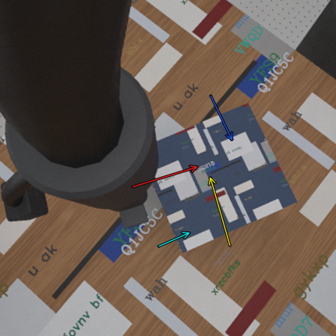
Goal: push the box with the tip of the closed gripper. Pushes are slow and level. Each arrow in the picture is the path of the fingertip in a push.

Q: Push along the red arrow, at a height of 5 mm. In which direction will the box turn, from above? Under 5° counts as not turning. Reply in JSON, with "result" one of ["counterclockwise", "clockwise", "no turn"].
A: {"result": "clockwise"}
